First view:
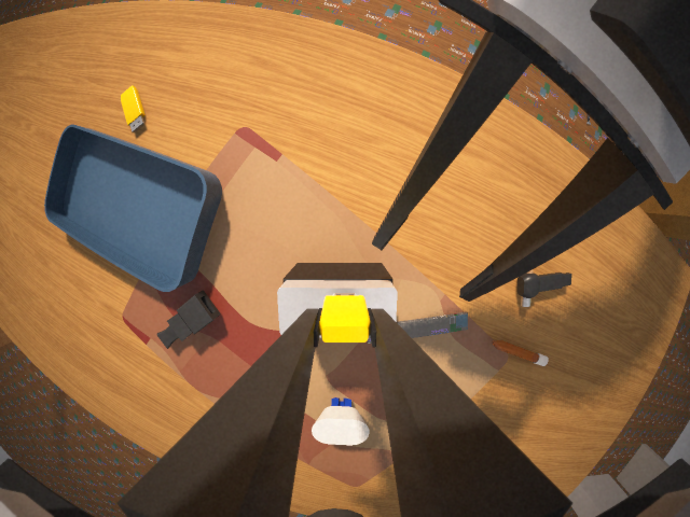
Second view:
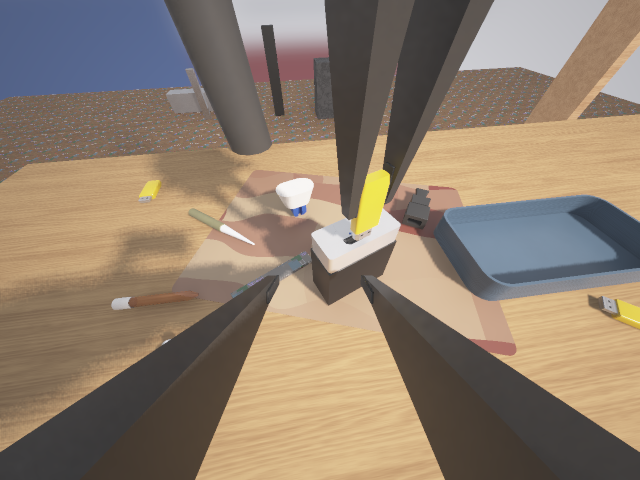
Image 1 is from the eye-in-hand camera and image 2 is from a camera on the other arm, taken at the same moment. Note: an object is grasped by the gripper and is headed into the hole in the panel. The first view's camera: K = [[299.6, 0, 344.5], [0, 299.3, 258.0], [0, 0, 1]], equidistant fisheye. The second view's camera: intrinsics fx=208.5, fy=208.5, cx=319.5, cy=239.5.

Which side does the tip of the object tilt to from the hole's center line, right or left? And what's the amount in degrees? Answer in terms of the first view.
0°
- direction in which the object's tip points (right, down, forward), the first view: [0.00, -0.17, 0.99]
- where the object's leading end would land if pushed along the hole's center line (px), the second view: (361, 241)
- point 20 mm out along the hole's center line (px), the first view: (350, 314)
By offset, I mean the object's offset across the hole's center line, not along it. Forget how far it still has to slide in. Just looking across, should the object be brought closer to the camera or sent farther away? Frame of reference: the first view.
farther away
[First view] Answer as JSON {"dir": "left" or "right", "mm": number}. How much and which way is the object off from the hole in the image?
{"dir": "left", "mm": 2.5}
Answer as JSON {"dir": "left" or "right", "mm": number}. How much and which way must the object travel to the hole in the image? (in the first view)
{"dir": "right", "mm": 2.5}
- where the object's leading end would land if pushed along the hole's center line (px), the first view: (344, 293)
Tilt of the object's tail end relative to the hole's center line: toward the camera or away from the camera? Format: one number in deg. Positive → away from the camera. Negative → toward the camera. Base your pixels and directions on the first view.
1
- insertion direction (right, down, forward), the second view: [0.02, 0.64, 0.77]
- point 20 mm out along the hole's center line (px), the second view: (358, 218)
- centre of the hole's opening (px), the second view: (354, 238)
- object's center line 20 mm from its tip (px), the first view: (344, 310)
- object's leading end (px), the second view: (362, 235)
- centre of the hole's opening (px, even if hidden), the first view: (349, 302)
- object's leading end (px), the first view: (344, 296)
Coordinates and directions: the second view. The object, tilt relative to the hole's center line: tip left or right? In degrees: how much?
1° right
